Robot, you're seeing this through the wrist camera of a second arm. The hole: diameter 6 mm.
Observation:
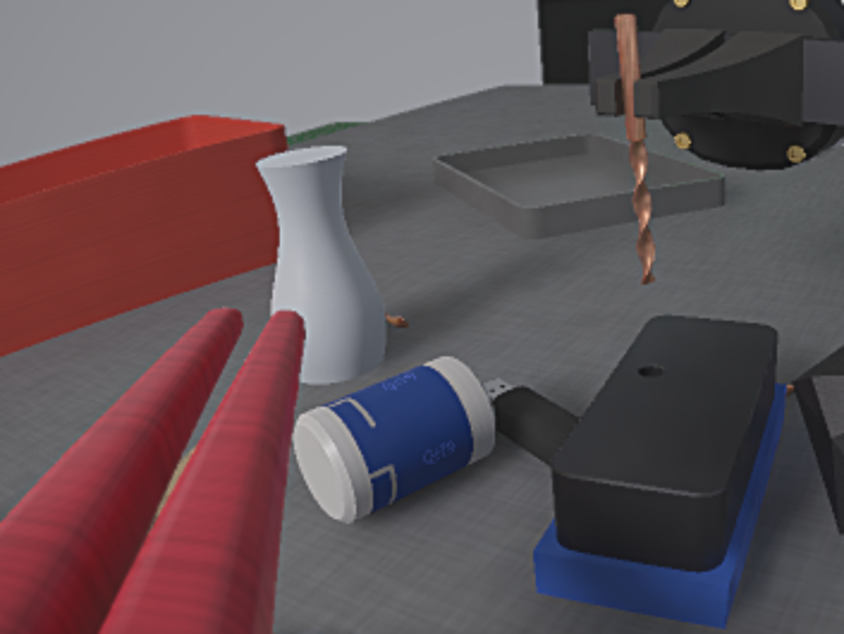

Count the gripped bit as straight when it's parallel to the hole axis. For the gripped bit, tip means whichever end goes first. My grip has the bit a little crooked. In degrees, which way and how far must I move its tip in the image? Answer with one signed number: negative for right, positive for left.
2.8°

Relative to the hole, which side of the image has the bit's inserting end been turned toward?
Right

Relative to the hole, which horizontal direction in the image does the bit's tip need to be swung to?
Left
